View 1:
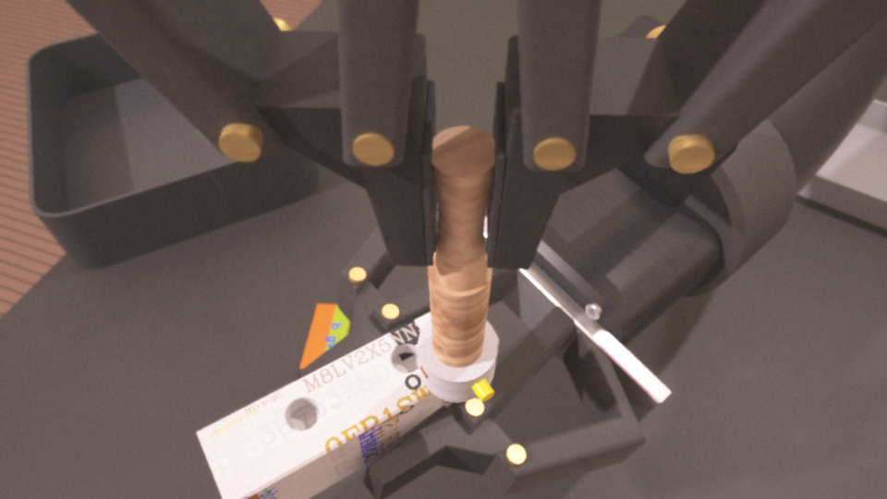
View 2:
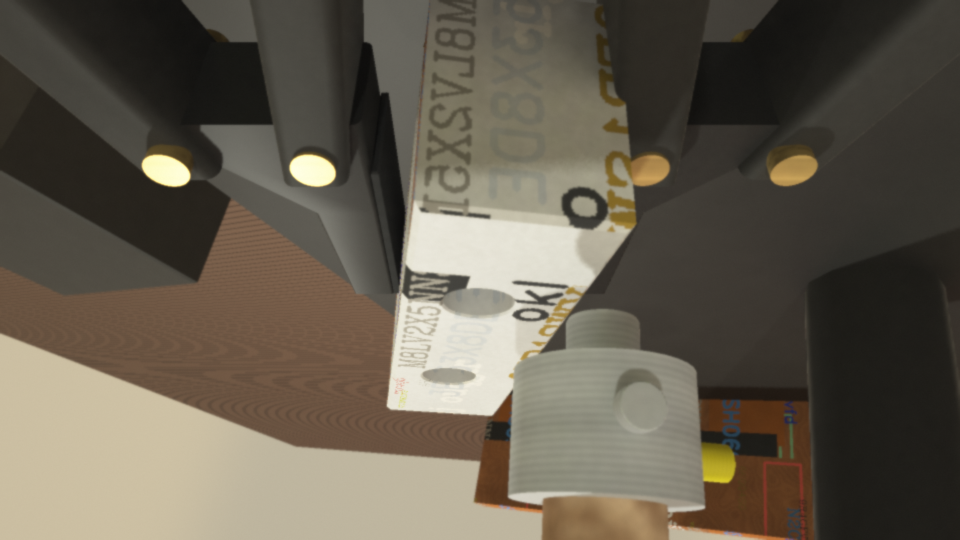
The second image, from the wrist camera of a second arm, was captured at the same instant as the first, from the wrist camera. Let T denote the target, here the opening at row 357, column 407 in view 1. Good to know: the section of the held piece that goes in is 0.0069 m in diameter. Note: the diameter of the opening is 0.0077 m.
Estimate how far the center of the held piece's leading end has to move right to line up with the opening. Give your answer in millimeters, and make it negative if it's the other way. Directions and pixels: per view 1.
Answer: -12.1
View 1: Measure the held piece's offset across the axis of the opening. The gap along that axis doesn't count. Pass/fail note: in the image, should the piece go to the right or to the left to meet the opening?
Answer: To the left
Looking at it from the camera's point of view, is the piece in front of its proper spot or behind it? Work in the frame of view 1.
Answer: front
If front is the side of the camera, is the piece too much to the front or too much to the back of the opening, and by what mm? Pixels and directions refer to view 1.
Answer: Too much to the front, 5.0 mm.
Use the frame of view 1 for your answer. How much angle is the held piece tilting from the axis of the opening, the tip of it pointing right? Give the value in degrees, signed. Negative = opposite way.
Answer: 3
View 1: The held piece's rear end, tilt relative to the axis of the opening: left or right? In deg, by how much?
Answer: Left, 3°
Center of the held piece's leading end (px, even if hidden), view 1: [456, 375]
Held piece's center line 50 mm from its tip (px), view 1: [460, 254]
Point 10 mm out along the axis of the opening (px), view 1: [407, 339]
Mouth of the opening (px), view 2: [478, 304]
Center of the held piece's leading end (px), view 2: [602, 321]
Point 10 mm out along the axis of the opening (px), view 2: [476, 396]
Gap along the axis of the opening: 3.6 mm
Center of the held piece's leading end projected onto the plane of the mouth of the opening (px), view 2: [600, 286]
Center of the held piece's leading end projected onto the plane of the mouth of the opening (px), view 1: [455, 381]
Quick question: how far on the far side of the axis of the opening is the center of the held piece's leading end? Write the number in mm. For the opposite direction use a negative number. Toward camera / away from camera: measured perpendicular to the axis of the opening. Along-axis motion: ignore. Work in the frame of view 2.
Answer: -4.0
